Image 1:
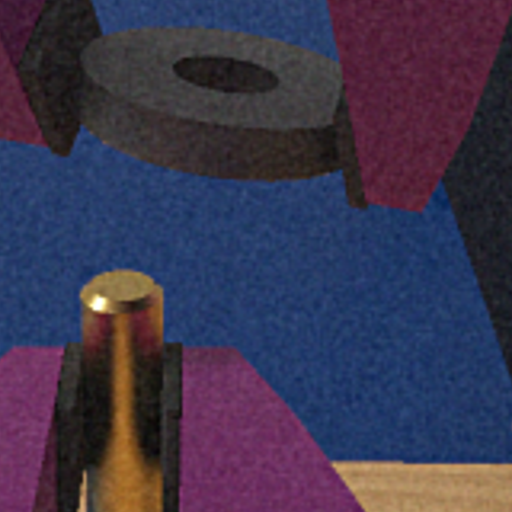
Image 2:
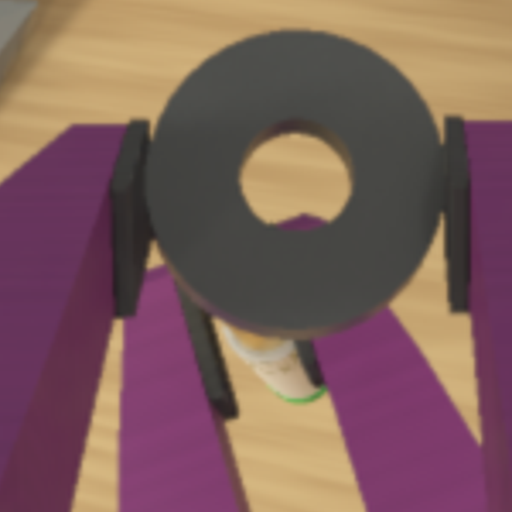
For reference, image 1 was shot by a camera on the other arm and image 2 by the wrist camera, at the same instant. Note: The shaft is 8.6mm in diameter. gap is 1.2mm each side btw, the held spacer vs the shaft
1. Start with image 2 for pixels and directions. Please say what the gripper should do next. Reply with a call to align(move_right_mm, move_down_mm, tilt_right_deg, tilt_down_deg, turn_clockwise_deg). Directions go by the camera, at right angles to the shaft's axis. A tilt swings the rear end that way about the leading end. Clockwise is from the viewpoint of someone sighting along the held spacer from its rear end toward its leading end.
align(-8.9, 4.8, -6, 5, 0)

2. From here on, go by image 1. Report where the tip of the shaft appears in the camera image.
(122, 285)

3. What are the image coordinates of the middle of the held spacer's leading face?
(218, 124)

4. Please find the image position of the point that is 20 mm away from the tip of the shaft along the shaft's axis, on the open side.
(119, 106)

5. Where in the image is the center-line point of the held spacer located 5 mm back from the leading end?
(225, 78)

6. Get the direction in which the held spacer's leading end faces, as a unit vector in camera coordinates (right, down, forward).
[-0.13, 0.95, 0.28]

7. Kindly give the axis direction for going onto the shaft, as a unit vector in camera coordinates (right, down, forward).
[0.00, 0.95, 0.32]

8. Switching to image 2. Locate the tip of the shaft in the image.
(223, 262)

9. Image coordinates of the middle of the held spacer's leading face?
(294, 188)

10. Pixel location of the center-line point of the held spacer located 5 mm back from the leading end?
(296, 175)

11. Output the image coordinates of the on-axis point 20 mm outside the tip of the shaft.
(201, 233)

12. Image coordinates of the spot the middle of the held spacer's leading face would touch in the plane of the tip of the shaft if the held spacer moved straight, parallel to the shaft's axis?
(306, 217)

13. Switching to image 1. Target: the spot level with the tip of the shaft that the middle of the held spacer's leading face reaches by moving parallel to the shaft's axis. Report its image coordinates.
(218, 278)

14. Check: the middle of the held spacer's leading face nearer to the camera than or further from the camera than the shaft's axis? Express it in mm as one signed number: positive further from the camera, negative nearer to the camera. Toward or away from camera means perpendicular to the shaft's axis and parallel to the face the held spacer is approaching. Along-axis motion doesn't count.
1

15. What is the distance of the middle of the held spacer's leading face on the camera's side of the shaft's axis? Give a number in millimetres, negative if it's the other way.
-1
